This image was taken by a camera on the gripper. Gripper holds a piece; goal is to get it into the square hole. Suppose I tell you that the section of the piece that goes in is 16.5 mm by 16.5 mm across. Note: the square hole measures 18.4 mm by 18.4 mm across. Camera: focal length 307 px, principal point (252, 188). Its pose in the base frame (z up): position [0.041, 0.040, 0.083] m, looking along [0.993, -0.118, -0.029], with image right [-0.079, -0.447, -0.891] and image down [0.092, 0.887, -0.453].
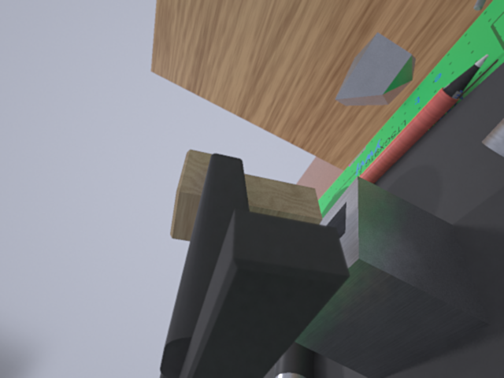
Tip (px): (310, 217)
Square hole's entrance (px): (332, 230)
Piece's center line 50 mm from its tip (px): (180, 193)
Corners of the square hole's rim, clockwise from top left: (346, 201), (345, 232), (318, 261), (322, 229)
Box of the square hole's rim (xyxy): [318, 201, 346, 261]
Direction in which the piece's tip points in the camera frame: [0.96, 0.19, 0.18]
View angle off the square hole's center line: 72 degrees
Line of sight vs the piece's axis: 68 degrees
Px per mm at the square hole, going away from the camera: 0.8
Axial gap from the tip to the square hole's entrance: 11 mm
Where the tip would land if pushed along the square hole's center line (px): (334, 229)
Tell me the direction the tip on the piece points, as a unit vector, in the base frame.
[0.12, -0.28, -0.95]
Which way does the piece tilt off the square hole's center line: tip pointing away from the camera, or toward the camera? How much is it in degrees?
Away, 9 degrees
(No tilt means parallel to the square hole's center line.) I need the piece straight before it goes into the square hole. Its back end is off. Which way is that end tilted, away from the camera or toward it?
Toward the camera.
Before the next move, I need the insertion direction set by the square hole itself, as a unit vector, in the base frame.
[0.00, 0.00, -1.00]
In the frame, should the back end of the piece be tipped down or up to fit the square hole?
up
